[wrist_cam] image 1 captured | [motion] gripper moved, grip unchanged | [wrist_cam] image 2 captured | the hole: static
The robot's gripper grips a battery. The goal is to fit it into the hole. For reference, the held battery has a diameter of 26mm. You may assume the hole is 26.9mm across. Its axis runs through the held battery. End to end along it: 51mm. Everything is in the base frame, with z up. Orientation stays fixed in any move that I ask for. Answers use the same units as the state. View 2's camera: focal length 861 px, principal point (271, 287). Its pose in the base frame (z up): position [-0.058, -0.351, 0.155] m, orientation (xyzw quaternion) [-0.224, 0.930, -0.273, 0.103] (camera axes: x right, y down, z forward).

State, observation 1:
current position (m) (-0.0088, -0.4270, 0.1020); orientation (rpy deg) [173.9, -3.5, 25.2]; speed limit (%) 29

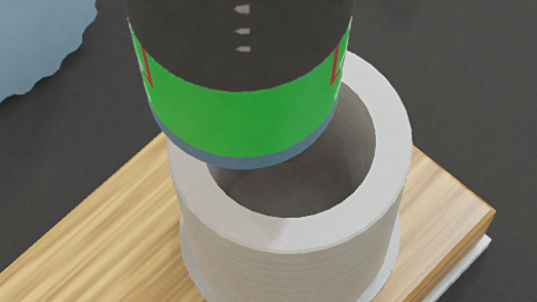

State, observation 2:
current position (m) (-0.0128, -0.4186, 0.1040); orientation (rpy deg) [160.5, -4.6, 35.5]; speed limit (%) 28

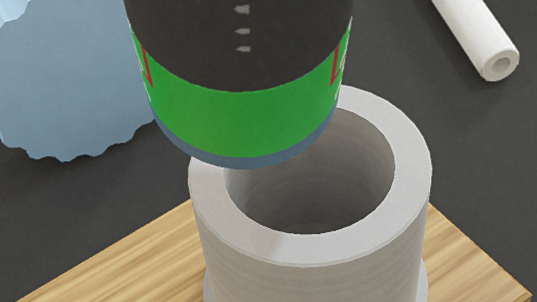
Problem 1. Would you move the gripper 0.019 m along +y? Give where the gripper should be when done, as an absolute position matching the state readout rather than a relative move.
(-0.0128, -0.3996, 0.1040)
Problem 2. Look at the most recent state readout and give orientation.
[160.5, -4.6, 35.5]
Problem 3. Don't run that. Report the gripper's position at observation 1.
(-0.0088, -0.4270, 0.1020)
